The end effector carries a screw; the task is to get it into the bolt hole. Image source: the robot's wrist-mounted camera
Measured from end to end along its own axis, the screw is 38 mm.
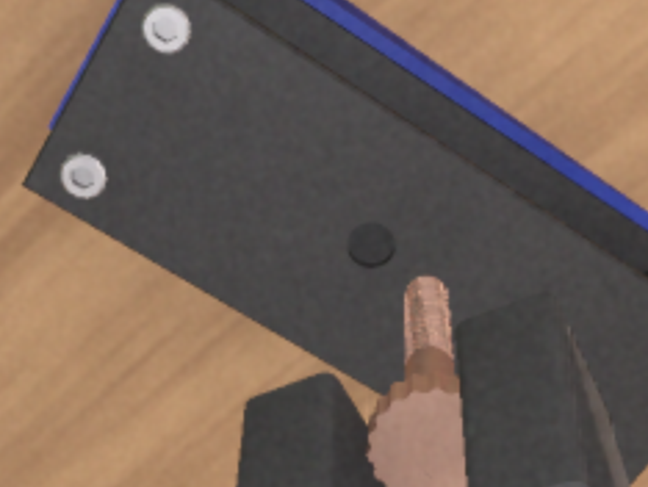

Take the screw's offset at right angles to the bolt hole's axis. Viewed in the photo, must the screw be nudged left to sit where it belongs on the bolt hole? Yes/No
Yes

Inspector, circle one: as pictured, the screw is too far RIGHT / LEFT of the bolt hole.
Right

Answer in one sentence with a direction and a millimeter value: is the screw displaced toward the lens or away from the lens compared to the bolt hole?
It is displaced 3.5 mm away from the lens.

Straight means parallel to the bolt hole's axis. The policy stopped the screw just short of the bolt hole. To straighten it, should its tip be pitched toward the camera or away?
Its tip should be pitched toward the camera.
